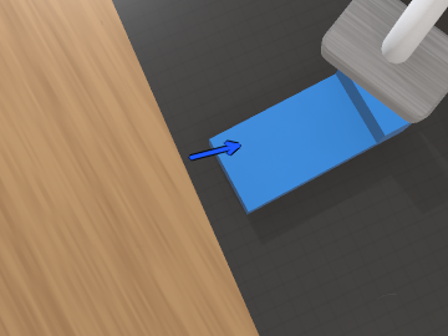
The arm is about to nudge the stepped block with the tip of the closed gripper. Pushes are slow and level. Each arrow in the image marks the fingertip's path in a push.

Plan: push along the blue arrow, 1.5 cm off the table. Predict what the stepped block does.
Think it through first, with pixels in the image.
The push goes from [191, 157] to [237, 145].
In the image, it goes mostly right.
The center of mass is at [322, 126].
The push's line passes through the center of mass.
Pushing right, through the center of mass, slides it with almost no turn.
Answer: It slides along with almost no turn.
